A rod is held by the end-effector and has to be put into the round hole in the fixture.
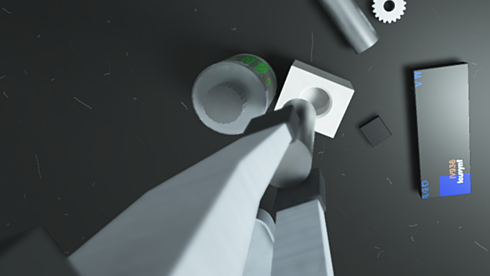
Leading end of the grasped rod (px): (298, 115)
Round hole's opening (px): (315, 102)
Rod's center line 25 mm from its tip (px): (293, 128)
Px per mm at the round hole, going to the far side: 1.1
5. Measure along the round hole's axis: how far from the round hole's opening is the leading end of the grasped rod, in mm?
Can't tell exactly at this size: probably 28 to 52 mm. A closer look would settle it.
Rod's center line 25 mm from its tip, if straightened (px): (294, 130)
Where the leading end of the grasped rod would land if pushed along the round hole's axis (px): (302, 98)
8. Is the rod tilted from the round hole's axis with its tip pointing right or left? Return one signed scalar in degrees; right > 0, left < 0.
1
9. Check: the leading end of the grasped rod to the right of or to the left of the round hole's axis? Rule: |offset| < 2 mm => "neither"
Left
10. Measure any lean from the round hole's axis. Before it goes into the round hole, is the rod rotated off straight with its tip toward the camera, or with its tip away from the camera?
It's rotated with its tip away from the camera.
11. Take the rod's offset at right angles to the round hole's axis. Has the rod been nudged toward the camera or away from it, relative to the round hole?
Toward it
